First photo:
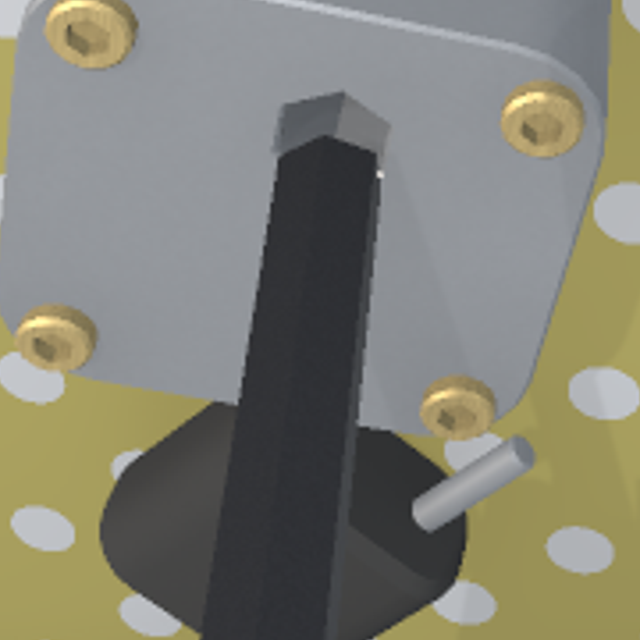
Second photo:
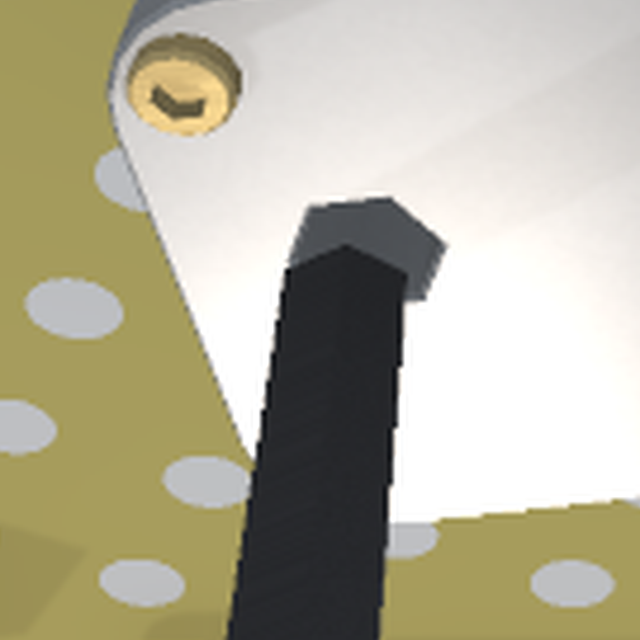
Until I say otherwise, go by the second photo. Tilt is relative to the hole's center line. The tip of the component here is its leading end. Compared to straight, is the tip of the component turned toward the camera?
No
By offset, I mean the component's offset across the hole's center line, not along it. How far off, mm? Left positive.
0.7 mm
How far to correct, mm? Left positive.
-0.7 mm
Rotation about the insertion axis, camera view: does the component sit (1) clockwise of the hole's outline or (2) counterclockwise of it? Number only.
2
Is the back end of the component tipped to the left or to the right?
right
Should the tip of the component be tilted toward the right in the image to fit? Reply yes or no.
yes
